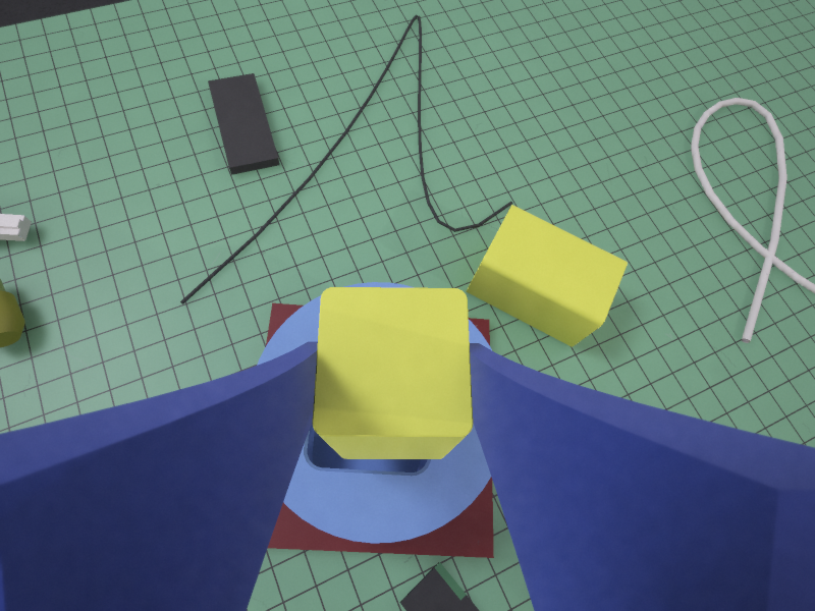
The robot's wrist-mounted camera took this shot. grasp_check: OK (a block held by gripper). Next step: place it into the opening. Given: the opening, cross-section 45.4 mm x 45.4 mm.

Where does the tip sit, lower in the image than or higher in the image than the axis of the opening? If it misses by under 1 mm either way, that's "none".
none
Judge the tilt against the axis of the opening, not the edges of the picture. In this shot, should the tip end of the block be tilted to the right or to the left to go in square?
It should be tilted to the left.
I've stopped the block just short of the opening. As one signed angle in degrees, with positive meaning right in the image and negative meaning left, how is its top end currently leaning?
-4°
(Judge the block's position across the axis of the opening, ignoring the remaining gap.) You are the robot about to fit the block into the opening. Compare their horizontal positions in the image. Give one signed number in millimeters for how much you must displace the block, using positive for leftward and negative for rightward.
+7.9 mm
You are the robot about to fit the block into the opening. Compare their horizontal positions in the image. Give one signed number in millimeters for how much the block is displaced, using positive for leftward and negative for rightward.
-7.9 mm
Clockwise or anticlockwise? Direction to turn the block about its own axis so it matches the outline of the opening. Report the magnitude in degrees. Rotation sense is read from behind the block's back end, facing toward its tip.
2 degrees clockwise
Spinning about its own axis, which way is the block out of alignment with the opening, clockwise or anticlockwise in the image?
It's out anticlockwise.
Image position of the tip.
(393, 404)
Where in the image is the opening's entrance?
(371, 408)
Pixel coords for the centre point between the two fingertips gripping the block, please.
(393, 364)
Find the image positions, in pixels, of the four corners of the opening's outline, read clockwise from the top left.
(318, 347), (430, 355), (427, 473), (305, 466)
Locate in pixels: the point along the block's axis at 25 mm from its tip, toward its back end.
(393, 390)
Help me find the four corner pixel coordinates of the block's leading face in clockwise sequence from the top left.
(342, 352), (444, 353), (447, 459), (337, 459)
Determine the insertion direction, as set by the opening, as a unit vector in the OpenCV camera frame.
[-0.09, 0.37, 0.93]
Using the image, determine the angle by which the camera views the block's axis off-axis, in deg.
11
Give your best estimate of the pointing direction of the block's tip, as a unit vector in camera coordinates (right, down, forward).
[-0.02, 0.37, 0.93]
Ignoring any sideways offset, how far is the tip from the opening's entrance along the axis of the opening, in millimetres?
Unclear when looking along the axis: about 0 to 19 mm. A look from the side would settle it.
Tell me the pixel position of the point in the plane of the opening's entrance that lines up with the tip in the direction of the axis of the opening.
(391, 407)
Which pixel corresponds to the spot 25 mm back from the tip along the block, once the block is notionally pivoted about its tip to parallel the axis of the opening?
(398, 390)
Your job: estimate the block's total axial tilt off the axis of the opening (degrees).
4
